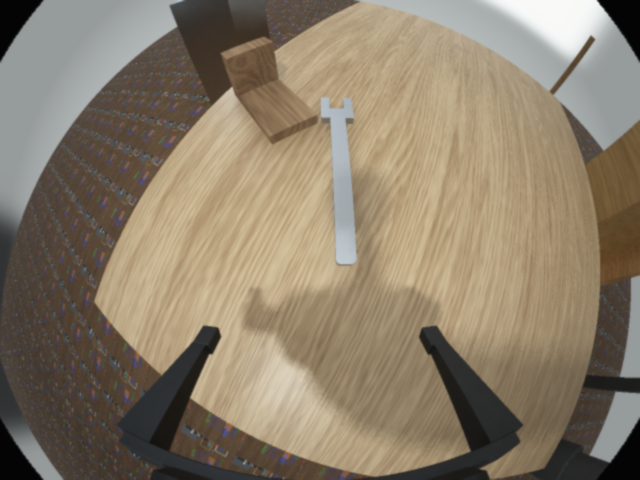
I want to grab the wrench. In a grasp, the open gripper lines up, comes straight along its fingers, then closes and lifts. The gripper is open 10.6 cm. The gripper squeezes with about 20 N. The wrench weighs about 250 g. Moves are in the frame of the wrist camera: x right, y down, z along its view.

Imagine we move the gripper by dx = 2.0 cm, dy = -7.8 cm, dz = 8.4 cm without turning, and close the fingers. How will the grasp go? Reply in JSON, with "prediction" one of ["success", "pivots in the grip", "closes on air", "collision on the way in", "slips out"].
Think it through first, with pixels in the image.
Open fingertips: [281, 205] and [402, 206]
Their height above the table: 0.6 cm
Way in: clear.
The fingers overlap it by 0.5 cm from their tips.
Width at the pads: 1.5 cm
Once gripped, the pads press on it head-on.
Weight: about 250 g
Center of mass: [340, 156]
The pads can hold that.
Answer: {"prediction": "success"}

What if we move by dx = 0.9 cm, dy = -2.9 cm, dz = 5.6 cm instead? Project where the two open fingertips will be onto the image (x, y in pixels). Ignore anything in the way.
[260, 267] and [403, 266]

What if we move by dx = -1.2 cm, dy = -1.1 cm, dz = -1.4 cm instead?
[185, 319] and [411, 325]

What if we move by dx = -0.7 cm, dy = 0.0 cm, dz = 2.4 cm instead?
[226, 317] and [394, 319]
